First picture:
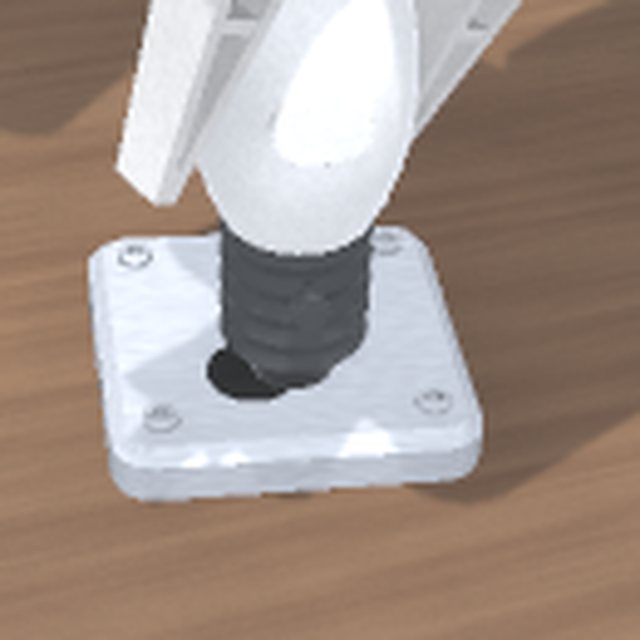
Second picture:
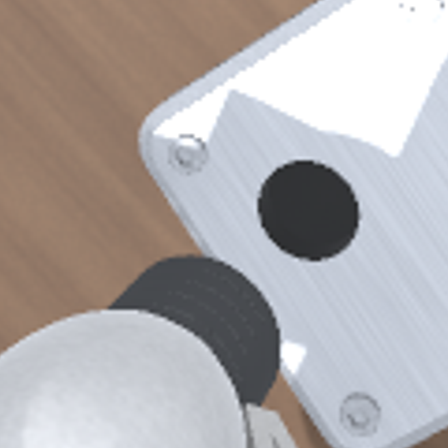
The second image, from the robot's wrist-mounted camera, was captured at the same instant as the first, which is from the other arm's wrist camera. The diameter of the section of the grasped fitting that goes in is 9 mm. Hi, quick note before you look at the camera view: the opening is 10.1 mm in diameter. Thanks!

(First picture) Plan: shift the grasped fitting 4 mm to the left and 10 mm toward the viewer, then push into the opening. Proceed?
No. That move goes the wrong way. Move the grasped fitting 4 mm to the left and 10 mm away from the viewer. Then push it straight in.

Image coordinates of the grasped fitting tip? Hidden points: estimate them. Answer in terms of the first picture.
(292, 362)

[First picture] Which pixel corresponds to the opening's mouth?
(251, 371)

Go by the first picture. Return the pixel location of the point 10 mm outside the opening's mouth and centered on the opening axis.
(255, 302)

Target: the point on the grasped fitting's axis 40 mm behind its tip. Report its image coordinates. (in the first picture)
(303, 34)

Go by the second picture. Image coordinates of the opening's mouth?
(308, 210)

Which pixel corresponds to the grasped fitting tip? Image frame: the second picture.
(214, 317)

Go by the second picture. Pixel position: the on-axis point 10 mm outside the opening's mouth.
(288, 243)

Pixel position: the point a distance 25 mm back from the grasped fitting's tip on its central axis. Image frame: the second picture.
(128, 429)

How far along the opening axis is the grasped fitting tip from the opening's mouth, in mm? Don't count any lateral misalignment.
10 mm

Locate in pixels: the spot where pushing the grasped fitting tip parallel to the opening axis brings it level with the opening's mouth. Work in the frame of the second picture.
(238, 279)

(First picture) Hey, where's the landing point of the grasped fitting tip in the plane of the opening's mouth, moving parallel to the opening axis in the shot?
(286, 433)

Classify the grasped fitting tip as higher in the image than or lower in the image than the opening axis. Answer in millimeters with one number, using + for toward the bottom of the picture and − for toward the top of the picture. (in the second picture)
8
